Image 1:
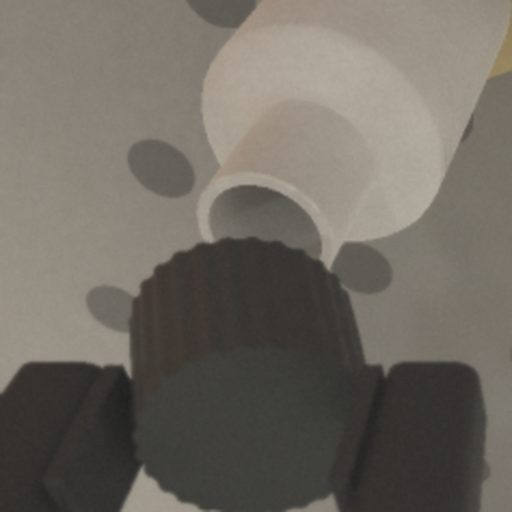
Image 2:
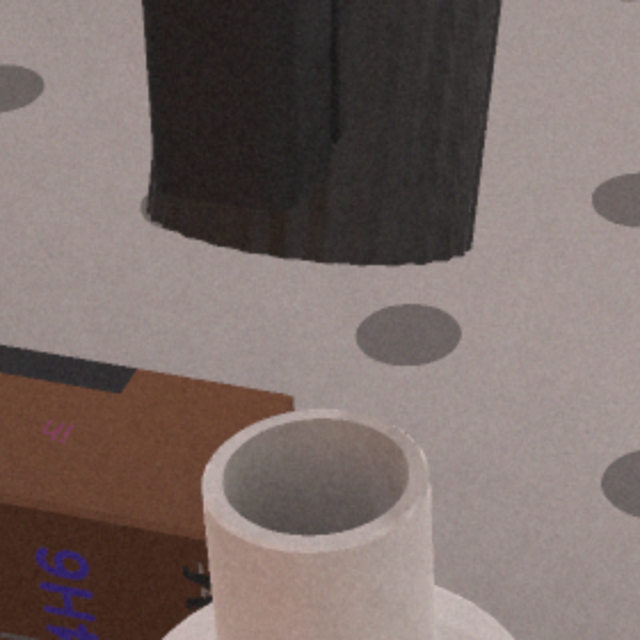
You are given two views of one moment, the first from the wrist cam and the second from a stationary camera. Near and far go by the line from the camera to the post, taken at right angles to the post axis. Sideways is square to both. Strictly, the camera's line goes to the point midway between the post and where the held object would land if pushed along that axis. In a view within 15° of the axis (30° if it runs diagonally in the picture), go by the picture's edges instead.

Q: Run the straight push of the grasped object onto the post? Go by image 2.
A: No. Tilt the grasped object's back end 10° to the left and 22° nearer to the camera, pivoting on its leading end. Shift the grasped object 0.7 mm to the left and 4.1 mm nearer to the camera. Then push it straight on.
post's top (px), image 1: [265, 234]
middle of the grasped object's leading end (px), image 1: [245, 325]
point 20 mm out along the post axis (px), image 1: [198, 343]
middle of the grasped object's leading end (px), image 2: [310, 227]
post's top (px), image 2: [315, 475]
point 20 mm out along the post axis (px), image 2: [299, 232]
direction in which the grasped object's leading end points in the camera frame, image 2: [-0.13, 0.97, 0.23]
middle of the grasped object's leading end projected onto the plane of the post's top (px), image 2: [324, 437]
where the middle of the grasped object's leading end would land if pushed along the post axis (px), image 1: [300, 231]
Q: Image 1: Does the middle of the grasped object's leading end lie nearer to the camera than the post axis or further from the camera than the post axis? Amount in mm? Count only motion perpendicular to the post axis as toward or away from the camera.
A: nearer, 3.0 mm
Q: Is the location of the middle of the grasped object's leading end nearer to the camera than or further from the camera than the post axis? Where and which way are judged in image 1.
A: nearer
